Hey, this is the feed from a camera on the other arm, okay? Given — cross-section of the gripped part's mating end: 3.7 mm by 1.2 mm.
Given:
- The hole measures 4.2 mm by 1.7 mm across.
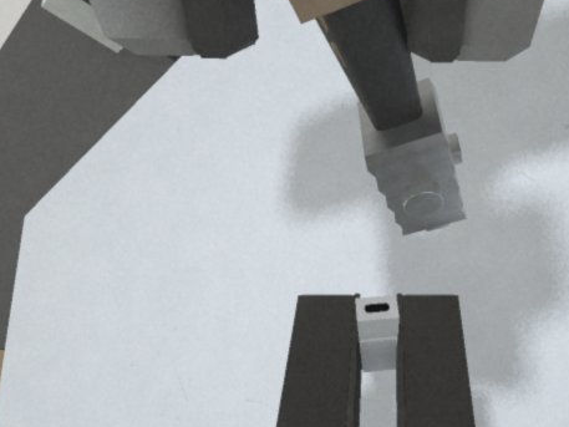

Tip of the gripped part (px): (437, 225)
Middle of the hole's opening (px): (376, 307)
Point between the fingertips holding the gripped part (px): (330, 51)
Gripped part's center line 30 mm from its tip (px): (364, 27)
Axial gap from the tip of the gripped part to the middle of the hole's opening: 16.1 mm
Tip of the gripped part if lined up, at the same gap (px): (375, 247)
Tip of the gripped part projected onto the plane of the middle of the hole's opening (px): (427, 287)
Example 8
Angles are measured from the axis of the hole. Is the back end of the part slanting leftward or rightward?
It slants leftward.
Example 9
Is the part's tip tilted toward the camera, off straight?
No.
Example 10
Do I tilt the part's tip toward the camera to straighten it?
Yes.
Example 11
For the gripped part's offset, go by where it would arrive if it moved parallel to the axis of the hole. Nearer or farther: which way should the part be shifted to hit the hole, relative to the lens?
Nearer
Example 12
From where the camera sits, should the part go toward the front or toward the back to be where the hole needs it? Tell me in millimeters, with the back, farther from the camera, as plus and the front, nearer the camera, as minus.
-4.7 mm
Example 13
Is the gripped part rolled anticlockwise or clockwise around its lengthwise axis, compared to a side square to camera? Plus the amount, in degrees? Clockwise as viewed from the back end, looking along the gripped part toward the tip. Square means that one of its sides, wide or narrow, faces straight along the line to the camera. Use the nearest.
Clockwise, 7 degrees
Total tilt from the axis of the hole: 20 degrees
